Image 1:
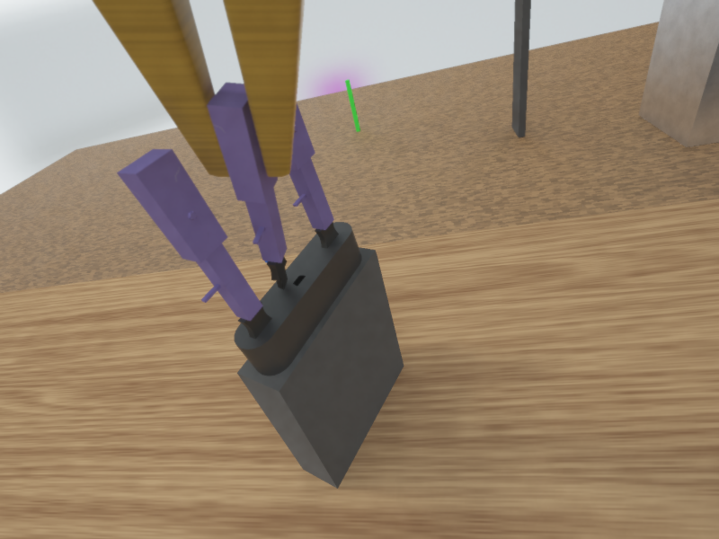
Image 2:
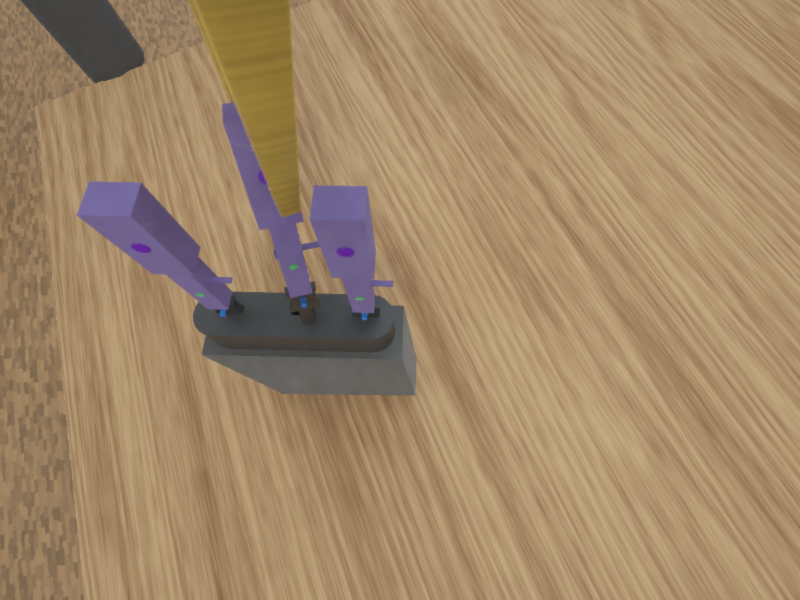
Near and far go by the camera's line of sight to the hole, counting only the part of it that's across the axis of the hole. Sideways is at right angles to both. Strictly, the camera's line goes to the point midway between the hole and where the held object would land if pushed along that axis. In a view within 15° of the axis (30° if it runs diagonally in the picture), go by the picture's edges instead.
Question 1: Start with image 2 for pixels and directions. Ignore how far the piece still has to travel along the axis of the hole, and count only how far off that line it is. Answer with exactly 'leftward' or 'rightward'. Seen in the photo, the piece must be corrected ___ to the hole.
leftward

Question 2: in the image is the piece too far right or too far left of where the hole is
too far right

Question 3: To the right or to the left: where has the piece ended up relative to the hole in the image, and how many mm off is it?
To the right, 4.9 mm

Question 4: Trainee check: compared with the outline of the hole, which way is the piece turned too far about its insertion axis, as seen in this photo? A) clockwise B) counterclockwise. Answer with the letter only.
B

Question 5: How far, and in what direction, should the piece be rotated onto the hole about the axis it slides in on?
18 degrees clockwise

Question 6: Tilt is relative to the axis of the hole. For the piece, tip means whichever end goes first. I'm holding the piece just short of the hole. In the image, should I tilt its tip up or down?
Up

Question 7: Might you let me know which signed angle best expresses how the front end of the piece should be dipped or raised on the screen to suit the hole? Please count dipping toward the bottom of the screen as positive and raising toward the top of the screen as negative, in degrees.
-17°

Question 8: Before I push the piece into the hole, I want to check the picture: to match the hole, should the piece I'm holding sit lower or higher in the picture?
higher

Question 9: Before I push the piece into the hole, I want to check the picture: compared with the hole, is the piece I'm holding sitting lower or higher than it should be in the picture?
lower
